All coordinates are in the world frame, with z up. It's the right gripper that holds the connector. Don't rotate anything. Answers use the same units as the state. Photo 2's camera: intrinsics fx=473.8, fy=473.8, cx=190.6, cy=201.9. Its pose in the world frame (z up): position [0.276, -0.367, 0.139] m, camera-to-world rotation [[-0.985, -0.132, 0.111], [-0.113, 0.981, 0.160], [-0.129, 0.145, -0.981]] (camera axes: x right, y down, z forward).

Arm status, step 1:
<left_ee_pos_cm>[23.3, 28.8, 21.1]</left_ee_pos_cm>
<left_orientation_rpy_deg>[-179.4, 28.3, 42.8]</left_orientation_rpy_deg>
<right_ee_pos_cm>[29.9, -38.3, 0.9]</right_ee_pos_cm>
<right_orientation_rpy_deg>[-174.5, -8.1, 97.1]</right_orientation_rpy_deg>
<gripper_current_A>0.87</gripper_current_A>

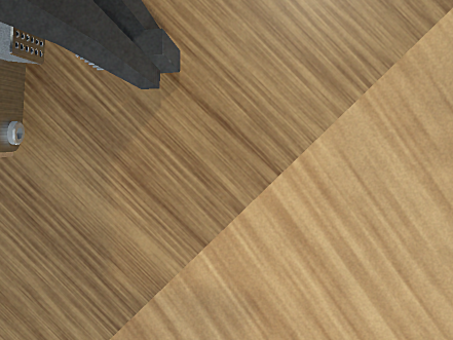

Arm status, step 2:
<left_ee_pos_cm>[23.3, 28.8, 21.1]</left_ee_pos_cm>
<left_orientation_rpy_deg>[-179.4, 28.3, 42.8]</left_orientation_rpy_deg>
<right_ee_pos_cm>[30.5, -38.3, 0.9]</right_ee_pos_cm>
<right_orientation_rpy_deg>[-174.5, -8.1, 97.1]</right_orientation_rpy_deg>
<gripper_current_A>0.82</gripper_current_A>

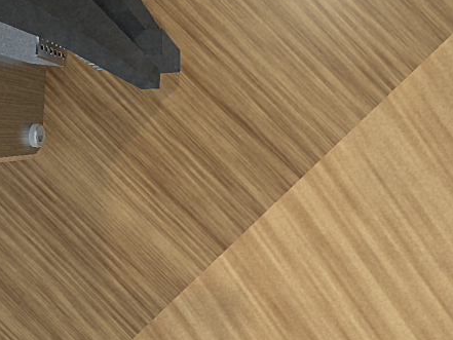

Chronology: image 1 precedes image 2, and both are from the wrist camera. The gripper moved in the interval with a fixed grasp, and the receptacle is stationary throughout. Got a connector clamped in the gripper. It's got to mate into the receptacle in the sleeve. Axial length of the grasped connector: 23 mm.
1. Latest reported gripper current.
0.82 A
